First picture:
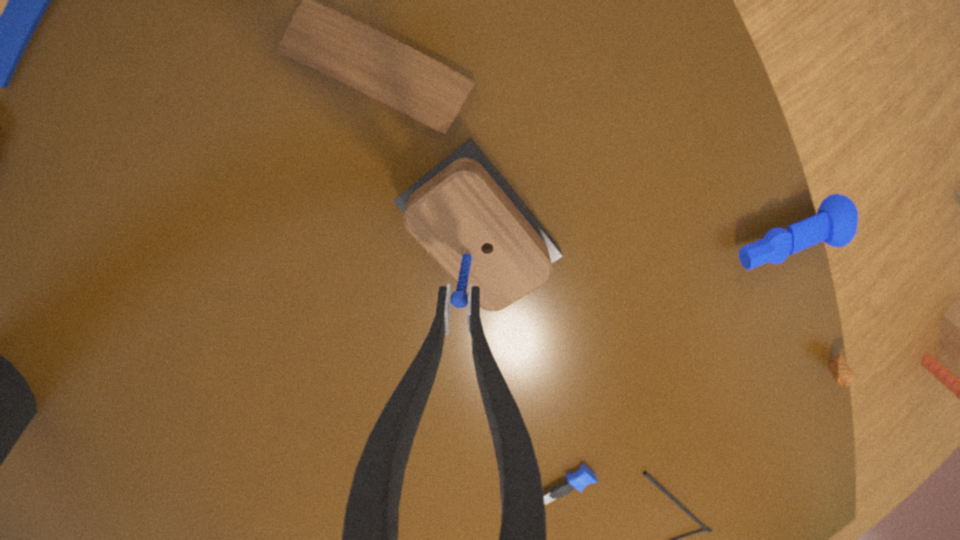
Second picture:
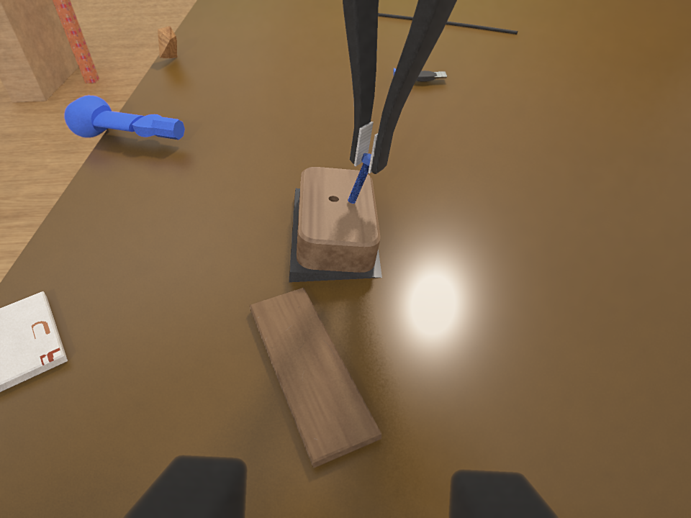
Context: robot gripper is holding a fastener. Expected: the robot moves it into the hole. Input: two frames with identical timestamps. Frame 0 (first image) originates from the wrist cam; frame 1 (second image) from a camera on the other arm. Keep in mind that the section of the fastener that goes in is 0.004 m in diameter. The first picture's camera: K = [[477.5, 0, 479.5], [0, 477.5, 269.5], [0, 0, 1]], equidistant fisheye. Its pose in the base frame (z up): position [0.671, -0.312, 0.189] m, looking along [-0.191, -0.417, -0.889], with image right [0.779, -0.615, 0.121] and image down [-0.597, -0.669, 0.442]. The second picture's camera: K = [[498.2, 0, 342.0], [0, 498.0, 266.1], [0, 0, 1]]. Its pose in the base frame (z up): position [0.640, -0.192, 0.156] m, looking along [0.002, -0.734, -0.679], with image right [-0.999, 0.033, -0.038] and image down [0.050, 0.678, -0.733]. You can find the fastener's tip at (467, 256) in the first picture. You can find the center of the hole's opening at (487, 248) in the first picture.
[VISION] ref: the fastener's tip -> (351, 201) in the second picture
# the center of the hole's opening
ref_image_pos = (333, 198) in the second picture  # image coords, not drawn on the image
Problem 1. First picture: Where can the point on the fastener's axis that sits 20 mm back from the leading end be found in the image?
(460, 295)
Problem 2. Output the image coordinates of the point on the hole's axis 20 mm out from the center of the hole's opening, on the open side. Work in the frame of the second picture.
(338, 161)
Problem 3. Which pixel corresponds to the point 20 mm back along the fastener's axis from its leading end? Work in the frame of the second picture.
(367, 163)
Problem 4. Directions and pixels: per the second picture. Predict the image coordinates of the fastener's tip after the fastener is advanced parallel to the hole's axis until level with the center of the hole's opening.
(351, 203)
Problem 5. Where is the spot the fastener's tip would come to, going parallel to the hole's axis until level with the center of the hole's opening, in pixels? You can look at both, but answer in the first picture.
(467, 255)
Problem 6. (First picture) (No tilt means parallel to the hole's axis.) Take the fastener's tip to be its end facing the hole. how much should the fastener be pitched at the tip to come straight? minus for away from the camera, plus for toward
-15°
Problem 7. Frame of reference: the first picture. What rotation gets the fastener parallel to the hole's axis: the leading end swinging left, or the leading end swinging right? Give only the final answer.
Left
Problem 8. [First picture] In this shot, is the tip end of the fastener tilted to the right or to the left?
It's tilted to the right.
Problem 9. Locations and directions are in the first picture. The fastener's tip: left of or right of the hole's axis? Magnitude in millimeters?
Left, 7.9 mm
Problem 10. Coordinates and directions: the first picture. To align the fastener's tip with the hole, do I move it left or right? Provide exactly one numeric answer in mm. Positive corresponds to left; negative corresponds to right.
-7.9
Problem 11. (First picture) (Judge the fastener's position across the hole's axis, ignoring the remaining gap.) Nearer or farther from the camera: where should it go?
nearer
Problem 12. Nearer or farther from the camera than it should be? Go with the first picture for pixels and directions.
farther
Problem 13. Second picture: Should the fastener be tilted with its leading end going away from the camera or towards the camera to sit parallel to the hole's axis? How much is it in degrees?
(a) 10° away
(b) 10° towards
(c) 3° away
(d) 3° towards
a
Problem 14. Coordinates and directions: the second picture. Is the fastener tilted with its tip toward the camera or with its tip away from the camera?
It's tilted 10° with its tip toward the camera.
